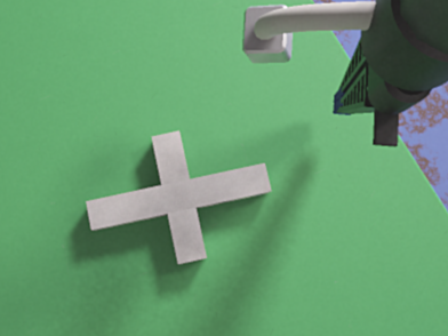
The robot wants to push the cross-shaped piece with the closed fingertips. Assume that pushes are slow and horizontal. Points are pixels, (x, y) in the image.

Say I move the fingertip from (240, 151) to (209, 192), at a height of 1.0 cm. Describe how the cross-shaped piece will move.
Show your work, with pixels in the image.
In the image, it goes mostly down.
The center of mass is at (179, 197).
The push's line passes right of the center of mass.
Pushing down, right of the center of mass, turns it clockwise.
Answer: It slides, and turns clockwise by about 20° (seen from above).
